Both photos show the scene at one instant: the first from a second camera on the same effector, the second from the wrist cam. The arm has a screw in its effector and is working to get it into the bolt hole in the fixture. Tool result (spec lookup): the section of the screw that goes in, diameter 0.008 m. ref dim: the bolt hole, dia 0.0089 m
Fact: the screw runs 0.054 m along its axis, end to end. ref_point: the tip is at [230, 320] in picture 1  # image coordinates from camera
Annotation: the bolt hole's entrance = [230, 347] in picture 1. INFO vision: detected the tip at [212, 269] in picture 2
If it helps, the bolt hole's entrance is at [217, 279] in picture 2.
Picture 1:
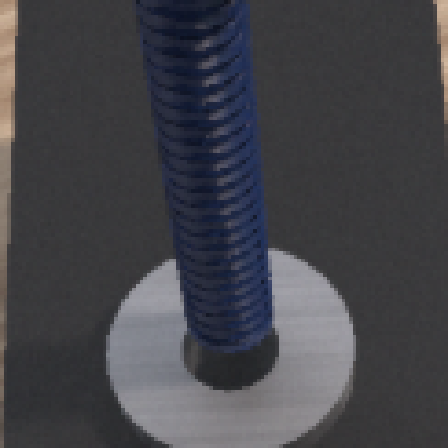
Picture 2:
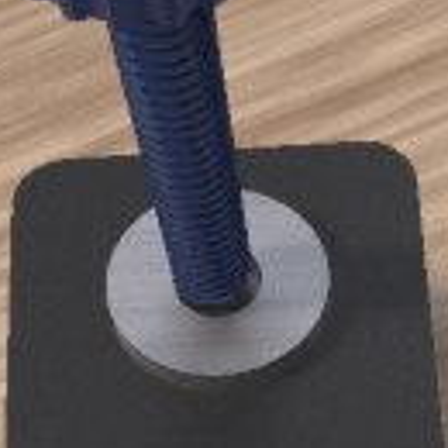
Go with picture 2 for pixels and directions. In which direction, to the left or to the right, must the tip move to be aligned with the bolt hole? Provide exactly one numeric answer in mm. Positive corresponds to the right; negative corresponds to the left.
0.4
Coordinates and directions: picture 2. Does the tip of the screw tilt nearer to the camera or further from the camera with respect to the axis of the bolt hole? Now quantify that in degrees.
8.1° further
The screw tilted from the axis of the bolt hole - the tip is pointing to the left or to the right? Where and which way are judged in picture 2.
Right
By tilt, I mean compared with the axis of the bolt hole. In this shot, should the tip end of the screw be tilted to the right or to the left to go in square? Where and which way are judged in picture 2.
It should be tilted to the left.
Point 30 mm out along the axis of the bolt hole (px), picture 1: [189, 127]
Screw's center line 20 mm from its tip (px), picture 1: [209, 149]
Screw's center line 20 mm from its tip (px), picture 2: [187, 150]
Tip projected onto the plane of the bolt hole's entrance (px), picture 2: [214, 287]
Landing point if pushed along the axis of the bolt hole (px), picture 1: [233, 338]
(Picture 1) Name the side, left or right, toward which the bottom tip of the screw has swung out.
left
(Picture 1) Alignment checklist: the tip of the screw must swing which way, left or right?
right
